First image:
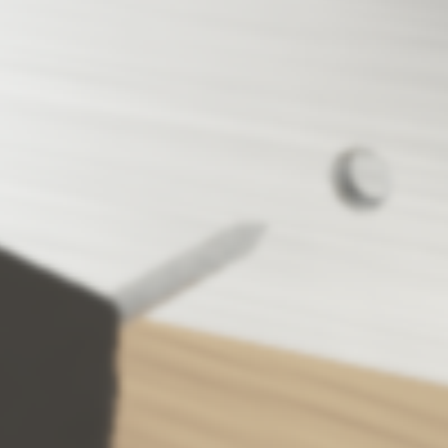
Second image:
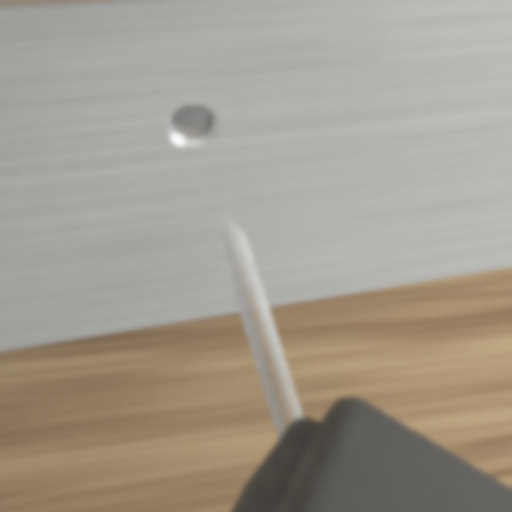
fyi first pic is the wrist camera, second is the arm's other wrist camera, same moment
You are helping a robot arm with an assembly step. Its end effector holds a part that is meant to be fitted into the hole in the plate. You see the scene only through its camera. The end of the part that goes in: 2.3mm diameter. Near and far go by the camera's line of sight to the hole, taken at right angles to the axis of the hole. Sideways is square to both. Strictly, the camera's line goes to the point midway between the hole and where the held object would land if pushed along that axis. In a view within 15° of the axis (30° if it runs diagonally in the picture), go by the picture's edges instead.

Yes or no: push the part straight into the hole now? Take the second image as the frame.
Yes. It's lined up and straight, so slide it straight in.
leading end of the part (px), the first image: (265, 225)
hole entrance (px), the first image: (360, 180)
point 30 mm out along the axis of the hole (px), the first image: (147, 302)
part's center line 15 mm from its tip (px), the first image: (149, 291)
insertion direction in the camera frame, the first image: [0.41, -0.17, 0.89]
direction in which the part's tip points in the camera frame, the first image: [0.41, -0.17, 0.90]
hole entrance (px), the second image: (193, 125)
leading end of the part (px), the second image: (225, 216)
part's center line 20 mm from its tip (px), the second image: (272, 368)
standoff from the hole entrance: 14 mm
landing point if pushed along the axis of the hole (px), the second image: (198, 128)
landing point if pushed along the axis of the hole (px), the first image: (355, 174)
